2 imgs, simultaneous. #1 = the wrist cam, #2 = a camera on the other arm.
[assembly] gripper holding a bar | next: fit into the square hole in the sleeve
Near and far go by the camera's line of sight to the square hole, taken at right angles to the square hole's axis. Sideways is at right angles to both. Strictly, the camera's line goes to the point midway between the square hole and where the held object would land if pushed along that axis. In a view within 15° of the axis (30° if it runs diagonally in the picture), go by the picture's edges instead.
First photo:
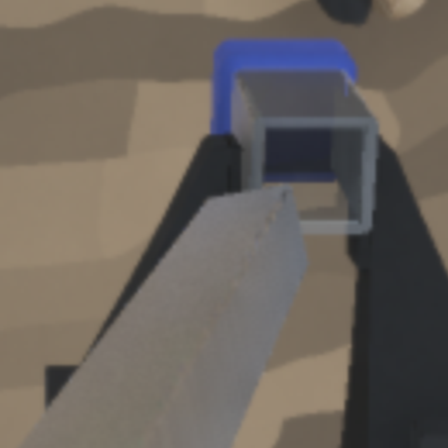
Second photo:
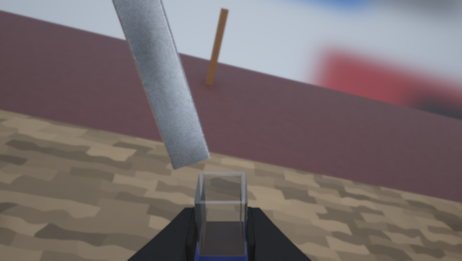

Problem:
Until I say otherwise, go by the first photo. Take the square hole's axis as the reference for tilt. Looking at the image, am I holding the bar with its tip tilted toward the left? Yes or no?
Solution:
No
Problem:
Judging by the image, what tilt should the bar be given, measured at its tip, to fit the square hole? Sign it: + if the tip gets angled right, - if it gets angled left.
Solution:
-10°
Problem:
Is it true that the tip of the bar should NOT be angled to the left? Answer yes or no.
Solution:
no
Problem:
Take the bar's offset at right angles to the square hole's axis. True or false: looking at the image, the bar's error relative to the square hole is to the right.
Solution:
False
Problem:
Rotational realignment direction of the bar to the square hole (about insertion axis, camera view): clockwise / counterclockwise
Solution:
clockwise
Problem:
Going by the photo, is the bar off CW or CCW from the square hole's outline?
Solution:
It's off 15° CCW.
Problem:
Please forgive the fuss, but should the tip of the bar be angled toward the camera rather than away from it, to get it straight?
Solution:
Yes
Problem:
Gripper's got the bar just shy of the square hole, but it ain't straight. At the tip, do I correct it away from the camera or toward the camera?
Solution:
Toward
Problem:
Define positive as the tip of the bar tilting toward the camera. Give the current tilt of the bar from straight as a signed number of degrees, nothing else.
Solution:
-14
